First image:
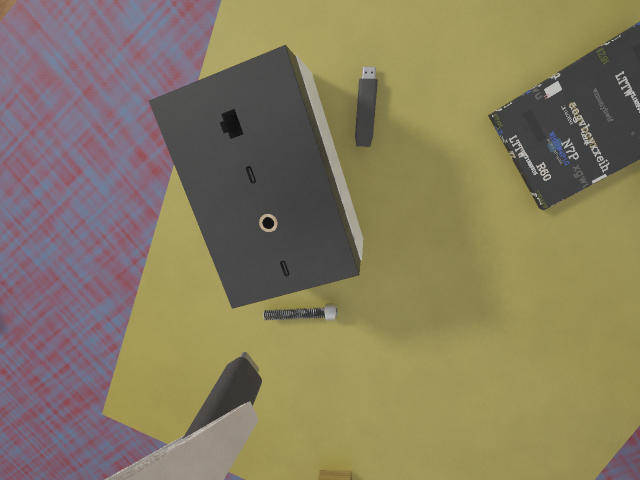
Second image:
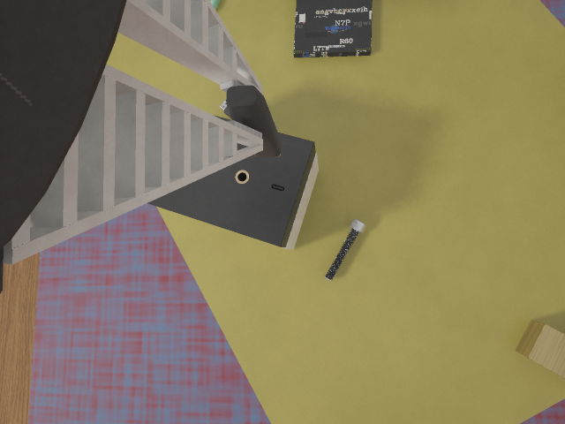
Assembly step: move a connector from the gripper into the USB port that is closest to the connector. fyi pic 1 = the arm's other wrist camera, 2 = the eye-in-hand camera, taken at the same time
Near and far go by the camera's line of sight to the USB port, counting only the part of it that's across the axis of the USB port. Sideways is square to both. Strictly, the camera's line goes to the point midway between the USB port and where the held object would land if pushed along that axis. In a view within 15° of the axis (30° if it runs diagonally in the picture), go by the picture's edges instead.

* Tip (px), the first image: (250, 361)
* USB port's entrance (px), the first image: (284, 268)
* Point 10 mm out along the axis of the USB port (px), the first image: (280, 275)
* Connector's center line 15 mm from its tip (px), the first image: (236, 389)
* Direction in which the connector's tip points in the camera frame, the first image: [0.09, -0.20, 0.98]
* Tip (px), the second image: (271, 154)
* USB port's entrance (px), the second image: (277, 187)
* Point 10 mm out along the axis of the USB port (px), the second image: (275, 184)
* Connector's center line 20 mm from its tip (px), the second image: (260, 134)
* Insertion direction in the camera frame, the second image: [0.14, 0.13, 0.98]
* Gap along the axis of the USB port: 71.4 mm
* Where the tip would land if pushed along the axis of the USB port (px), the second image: (290, 187)
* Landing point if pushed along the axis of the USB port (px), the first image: (293, 281)

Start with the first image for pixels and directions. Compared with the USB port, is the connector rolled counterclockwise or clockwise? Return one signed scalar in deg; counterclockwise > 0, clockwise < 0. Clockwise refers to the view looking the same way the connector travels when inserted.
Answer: 17

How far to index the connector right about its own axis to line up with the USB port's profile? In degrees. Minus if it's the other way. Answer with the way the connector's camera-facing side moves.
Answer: 17

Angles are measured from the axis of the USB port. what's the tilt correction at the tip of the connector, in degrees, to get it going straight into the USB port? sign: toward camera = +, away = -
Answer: +4°

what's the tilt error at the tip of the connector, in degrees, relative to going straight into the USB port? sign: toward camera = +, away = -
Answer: -4°

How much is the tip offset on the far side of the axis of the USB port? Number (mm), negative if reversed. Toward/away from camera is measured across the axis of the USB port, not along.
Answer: 3.7

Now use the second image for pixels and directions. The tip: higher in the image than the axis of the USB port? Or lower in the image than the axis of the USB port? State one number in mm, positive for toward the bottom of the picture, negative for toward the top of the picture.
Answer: 0.5
